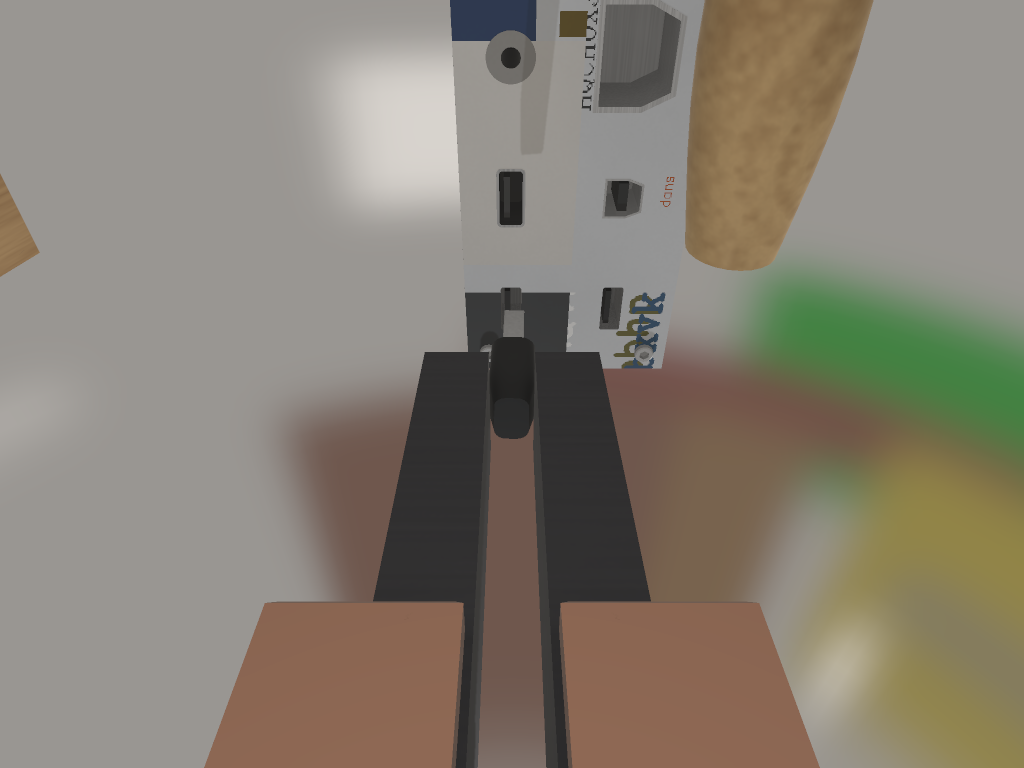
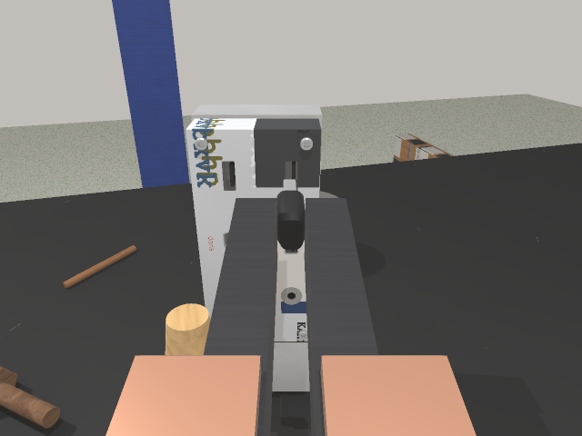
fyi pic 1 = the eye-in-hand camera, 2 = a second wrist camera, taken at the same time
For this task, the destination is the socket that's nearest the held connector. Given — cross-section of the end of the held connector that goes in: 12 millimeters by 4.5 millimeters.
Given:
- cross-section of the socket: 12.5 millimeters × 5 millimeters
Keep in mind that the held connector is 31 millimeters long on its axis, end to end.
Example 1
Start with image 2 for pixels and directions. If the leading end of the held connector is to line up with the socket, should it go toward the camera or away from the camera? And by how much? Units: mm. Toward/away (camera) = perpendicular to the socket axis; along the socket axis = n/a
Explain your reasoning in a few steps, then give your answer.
Image 2: tip at (289, 194), socket at (291, 176)
Image 1: tip at (514, 331), socket at (511, 309)
Let g be the gap along the axis, d the offset away from image 2's camera, and s the offset to the right in image 2
s ≈ -0.8 mm
In image 2 it looks 6.6 mm out along the axis: 0.36 g + 0.93 d + 0.01 s = 6.6
In image 1 it looks 5.2 mm out along the axis: 0.56 g - 0.83 d = 5.2
Solving: g = 12.6 mm, d = 2.2 mm
So: toward, 2.2 mm
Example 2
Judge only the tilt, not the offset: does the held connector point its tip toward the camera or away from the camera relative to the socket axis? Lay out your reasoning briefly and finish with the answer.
Tip at (289, 194)
30 mm back along its center line: (291, 234)
If it were straight, that would be at (289, 231)
The difference has a component of 2.3 px away from the camera
At about 2.81 px/mm, that's 2.3 / 2.81 = 0.8 mm
Its tail end leans asin(0.8 / 30) = 2° that way, so its tip points toward the camera
So: toward
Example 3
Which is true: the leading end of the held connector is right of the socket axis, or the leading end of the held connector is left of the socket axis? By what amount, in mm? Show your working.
Tip at (289, 194), socket at (291, 176)
Gap along the axis ≈ 12.7 mm
Pushed straight in, it lands at (289, 181)
Its miss has a component of 1.9 px left
Scale that way ≈ 2.51 px/mm
Offset = 1.9 / 2.51 = 0.8 mm
So: left, 0.8 mm
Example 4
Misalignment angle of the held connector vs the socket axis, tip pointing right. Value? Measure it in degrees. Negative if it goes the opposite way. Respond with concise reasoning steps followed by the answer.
Tip at (289, 194)
30 mm back along its center line: (291, 234)
If it were straight, that would be at (289, 231)
The difference has a component of 2.1 px right
At about 3.2 px/mm, that's 2.1 / 3.2 = 0.7 mm
Its tail end leans asin(0.7 / 30) = 1° that way, so its tip points left
So: -1
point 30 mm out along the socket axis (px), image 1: (510, 387)
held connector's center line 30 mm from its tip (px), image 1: (511, 416)
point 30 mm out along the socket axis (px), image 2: (291, 208)
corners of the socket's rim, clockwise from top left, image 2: (285, 161), (298, 161), (297, 190), (285, 190)
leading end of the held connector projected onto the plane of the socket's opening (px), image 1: (514, 301)
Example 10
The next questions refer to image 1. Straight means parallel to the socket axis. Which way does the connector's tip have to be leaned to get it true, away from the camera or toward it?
Toward
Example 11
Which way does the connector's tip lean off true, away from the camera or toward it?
Away
